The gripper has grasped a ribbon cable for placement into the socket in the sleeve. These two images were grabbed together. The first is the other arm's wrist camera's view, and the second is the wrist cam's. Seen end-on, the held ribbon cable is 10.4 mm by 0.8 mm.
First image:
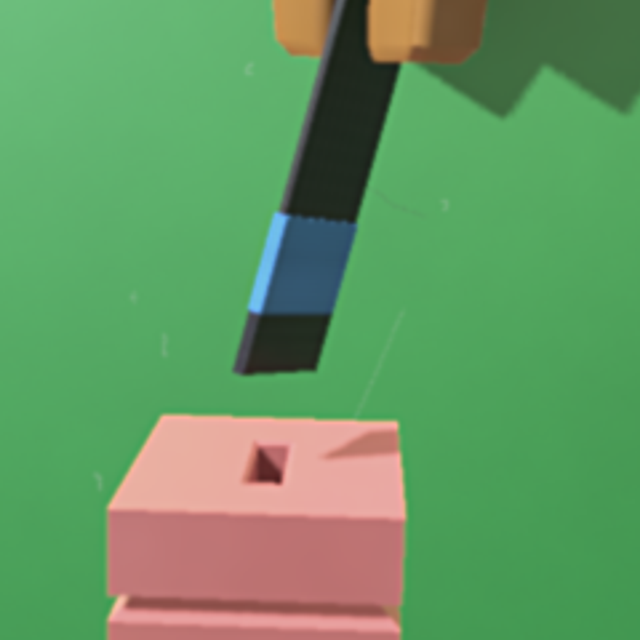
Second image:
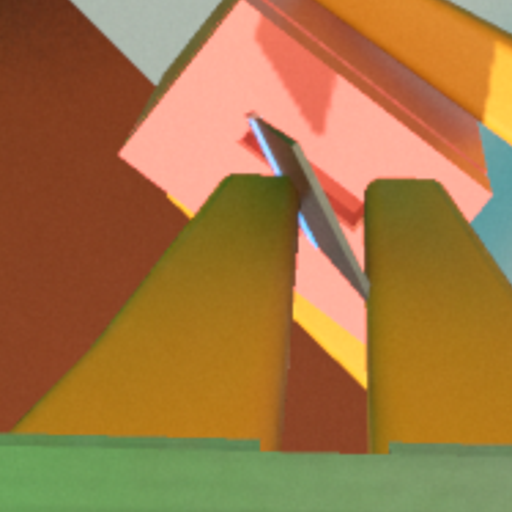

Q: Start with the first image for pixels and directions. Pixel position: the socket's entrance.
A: [269, 461]

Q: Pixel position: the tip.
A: [275, 371]

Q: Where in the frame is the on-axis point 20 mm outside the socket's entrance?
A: [276, 137]

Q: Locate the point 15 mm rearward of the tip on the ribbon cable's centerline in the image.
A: [340, 141]

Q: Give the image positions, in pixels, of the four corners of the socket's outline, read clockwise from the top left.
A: [258, 440], [290, 441], [281, 483], [246, 482]

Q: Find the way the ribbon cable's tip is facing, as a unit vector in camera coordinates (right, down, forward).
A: [-0.27, 0.94, 0.19]

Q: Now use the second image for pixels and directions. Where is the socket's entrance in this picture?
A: [305, 174]

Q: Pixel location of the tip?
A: [277, 171]

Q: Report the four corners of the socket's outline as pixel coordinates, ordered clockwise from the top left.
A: [256, 120], [369, 208], [353, 228], [240, 140]

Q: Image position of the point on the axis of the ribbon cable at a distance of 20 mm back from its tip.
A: [301, 194]

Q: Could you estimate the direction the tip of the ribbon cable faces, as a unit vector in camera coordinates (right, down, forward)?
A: [-0.14, 0.10, 0.99]

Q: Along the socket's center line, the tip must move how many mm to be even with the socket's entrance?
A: 5 mm

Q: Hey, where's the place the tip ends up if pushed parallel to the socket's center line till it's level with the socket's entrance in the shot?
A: [281, 154]

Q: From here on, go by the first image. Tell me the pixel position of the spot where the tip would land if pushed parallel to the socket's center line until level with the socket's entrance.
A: [274, 452]

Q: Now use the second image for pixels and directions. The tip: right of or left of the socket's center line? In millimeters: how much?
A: 2 mm left

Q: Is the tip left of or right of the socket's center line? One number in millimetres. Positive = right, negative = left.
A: -2

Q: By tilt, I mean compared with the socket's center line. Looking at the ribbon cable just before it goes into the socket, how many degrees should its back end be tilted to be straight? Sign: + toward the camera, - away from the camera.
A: -13°

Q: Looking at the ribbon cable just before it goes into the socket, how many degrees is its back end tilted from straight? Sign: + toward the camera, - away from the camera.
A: +13°

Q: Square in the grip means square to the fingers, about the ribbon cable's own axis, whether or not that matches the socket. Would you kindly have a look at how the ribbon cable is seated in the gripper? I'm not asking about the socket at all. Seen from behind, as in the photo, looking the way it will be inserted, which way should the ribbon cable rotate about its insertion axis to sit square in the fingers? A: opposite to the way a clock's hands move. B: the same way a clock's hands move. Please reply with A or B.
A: B

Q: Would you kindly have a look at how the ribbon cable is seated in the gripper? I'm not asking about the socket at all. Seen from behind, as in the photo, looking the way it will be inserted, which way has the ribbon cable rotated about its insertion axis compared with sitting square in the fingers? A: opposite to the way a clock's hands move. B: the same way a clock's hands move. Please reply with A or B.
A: A

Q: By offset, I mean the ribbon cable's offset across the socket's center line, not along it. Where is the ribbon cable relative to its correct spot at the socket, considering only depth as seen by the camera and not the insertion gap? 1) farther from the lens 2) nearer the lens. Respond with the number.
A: 2

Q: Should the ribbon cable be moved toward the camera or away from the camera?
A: away from the camera

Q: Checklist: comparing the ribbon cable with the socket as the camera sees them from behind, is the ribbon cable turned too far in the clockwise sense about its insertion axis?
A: Yes

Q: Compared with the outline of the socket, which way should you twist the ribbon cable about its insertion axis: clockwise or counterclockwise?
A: Twist it counterclockwise.

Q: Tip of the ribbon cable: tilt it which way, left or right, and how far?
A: 6° to the right

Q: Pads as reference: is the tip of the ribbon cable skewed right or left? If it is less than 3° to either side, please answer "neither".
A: Left

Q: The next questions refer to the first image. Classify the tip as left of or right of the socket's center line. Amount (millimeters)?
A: 0 mm

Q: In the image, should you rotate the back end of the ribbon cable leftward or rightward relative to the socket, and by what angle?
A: Leftward, 14°
